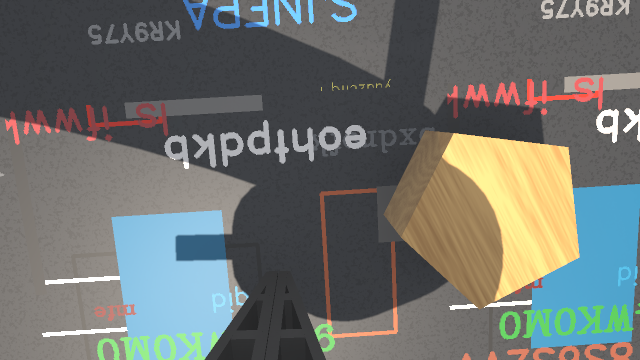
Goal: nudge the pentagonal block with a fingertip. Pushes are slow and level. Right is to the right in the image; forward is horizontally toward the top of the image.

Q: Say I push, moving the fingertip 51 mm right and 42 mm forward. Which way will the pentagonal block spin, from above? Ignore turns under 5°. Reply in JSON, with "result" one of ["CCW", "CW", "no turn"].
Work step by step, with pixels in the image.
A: The push goes from [279, 286] to [429, 166].
In the image, it goes mostly right.
The center of mass is at [476, 207]. Projected to the push's height, it's at [471, 204].
The push's line passes above the center of mass.
Pushing right, above the center of mass, turns it clockwise.
Answer: {"result": "CW"}
